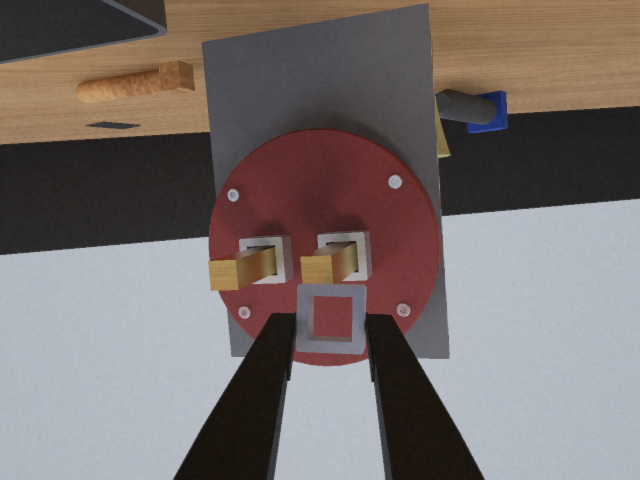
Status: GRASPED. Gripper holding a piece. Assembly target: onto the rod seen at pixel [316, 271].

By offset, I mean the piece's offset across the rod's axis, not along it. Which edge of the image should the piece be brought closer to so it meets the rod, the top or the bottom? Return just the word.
top

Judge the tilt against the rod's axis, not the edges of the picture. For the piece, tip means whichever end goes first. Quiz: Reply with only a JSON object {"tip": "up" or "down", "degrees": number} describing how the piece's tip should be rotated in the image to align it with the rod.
{"tip": "up", "degrees": 9}

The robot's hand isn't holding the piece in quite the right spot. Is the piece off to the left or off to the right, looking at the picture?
It's off to the right.

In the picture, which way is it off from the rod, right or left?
right

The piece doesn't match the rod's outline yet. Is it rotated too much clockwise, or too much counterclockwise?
It's rotated too much clockwise.

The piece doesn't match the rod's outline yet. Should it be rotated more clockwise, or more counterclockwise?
It should be rotated more counterclockwise.

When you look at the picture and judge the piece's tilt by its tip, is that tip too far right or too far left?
The tip is too far left.
